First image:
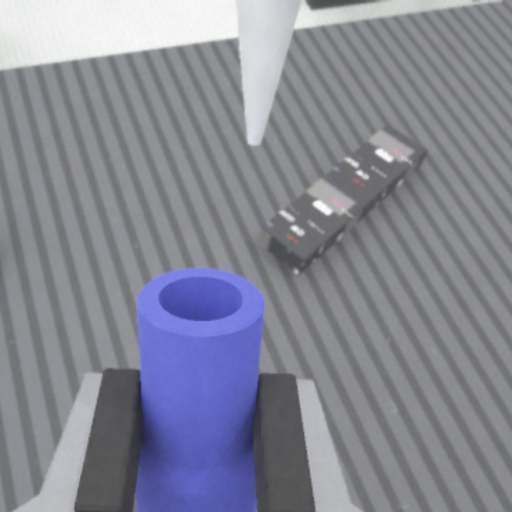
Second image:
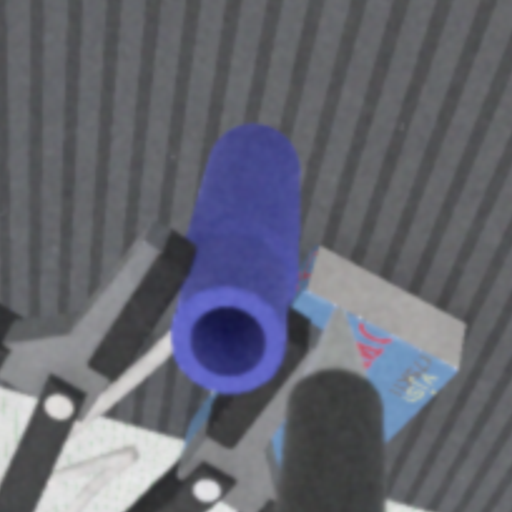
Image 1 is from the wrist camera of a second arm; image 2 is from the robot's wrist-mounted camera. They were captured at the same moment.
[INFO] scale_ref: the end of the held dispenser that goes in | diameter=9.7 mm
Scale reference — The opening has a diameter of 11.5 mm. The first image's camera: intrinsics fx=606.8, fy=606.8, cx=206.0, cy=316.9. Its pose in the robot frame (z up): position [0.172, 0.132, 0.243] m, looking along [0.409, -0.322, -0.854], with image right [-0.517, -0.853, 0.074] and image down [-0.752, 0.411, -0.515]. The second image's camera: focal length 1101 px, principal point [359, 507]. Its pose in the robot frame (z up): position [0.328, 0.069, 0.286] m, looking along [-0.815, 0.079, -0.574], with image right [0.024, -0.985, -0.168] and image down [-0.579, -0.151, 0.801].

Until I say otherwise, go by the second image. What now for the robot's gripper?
Swing the held dispenser's rear end 6 degrees to the near side, pivoting on its leading end. Move the held dispenser 15 mm left and 12 mm to the far side. Then push it straight in.
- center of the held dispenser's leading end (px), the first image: [254, 142]
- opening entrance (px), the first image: [200, 297]
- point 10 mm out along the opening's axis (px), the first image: [202, 229]
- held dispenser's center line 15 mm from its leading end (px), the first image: [265, 32]
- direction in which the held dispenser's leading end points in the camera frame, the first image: [-0.04, 0.77, 0.64]
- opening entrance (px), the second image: [228, 342]
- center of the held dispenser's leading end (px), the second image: [338, 314]
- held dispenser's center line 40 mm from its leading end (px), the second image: [331, 493]
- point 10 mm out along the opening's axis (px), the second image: [223, 370]
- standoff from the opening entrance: 16 mm
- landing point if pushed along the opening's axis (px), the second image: [336, 274]
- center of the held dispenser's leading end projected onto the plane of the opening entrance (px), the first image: [247, 239]
